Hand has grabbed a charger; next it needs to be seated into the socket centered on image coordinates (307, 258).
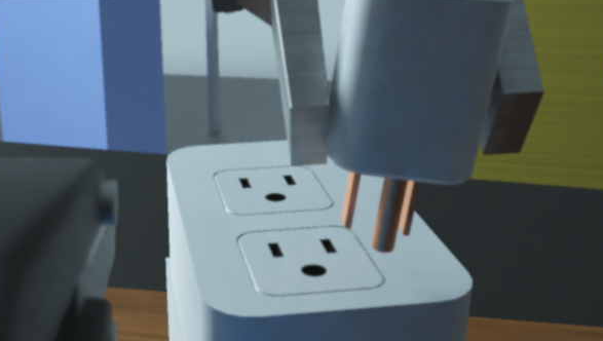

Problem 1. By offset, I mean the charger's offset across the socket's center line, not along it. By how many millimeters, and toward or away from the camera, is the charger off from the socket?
6.6 mm toward the camera.
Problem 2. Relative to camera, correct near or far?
Far
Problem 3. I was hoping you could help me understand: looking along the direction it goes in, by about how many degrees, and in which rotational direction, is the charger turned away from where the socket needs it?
10.2° clockwise
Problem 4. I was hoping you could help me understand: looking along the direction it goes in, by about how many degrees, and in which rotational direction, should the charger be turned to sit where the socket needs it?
10.2° counterclockwise
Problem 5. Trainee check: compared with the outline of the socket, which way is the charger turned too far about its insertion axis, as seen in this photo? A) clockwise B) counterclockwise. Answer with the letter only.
A
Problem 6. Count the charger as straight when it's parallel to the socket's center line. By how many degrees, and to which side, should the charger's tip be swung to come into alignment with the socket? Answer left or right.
7.0 degrees, right
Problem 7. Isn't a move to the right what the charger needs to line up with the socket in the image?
No
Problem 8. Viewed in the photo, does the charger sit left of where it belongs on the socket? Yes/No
No
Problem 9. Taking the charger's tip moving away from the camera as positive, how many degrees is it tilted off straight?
-2.2°
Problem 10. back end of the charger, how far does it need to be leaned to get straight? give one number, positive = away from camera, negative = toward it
-2.2°
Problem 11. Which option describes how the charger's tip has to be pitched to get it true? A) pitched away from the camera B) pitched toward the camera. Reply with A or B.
A
